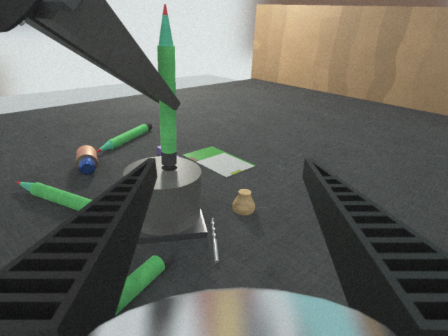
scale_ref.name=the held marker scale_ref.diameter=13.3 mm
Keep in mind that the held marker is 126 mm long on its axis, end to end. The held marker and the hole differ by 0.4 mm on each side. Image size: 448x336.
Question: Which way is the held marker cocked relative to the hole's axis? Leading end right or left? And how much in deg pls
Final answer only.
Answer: 0 deg
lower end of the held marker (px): (169, 164)
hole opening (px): (169, 167)
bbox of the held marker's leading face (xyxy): [162, 161, 175, 166]
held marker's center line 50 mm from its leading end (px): (167, 108)
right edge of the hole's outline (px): (177, 167)
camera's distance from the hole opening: 28.9 cm
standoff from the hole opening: 3.4 mm
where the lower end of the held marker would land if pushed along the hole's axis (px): (169, 167)
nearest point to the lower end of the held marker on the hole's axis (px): (169, 164)
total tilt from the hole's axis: 0 deg
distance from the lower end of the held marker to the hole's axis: 0.1 mm
